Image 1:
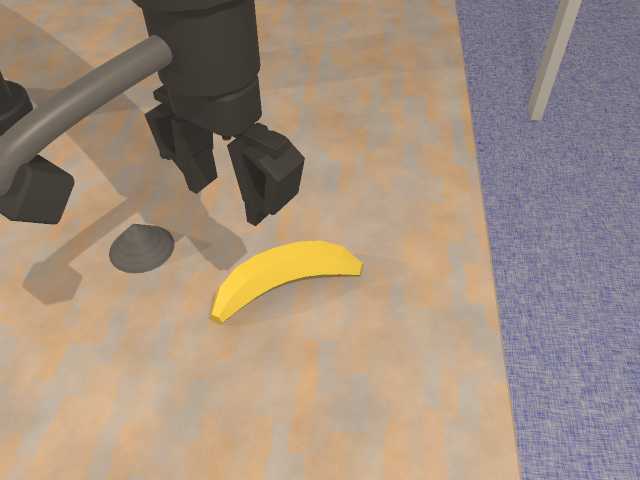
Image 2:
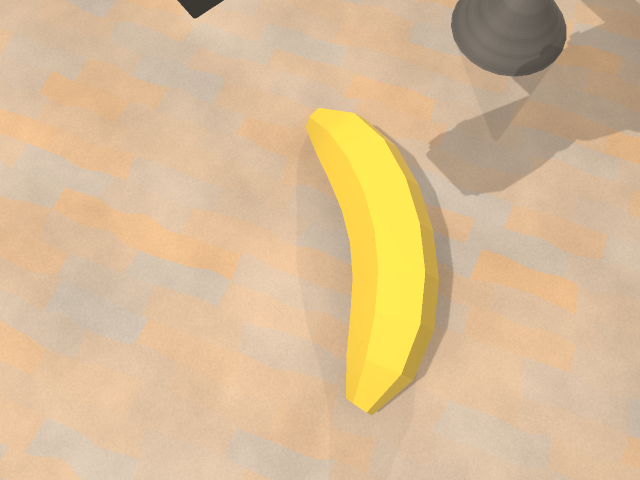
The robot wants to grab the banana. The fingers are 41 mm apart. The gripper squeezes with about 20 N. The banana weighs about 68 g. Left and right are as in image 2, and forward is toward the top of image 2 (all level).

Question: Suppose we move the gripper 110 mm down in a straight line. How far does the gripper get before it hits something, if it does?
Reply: About 101 mm
